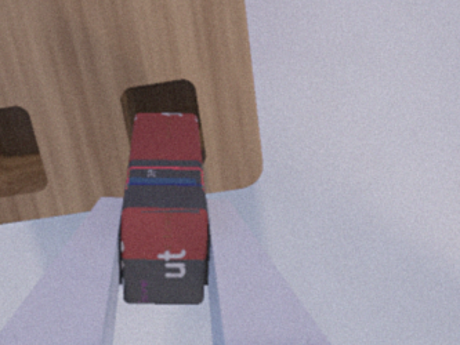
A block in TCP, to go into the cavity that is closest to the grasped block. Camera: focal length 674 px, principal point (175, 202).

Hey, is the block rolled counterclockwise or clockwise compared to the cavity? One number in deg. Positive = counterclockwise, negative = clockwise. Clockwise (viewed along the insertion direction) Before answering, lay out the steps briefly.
Across its tip, its midline runs from (137, 151) to (193, 152)
Matched to the cavity, that would run from (137, 156) to (193, 147)
So it's rolled about 10° clockwise
=> -10

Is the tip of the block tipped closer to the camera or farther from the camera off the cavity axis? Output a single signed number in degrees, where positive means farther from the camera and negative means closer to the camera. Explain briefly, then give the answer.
If it were straight, the block would be seen about 22° from end-on
It's seen about 22° from end-on
Its rear end leans 22 - 22 = 0°
=> 0

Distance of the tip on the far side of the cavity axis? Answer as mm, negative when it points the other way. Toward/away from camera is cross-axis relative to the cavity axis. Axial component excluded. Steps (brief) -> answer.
Tip at (165, 151), cavity at (164, 128)
Gap along the axis ≈ 7.1 mm
Pushed straight in, it lands at (165, 141)
Its miss has a component of 12.7 px farther from the camera
Scale that way ≈ 3.59 px/mm
Offset = 12.7 / 3.59 = 3.5 mm
=> 3.5

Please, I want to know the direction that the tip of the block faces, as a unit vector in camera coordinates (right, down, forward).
[-0.01, -0.45, 0.89]

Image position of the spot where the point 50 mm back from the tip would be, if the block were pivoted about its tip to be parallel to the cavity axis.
(164, 254)

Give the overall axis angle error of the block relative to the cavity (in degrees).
0°
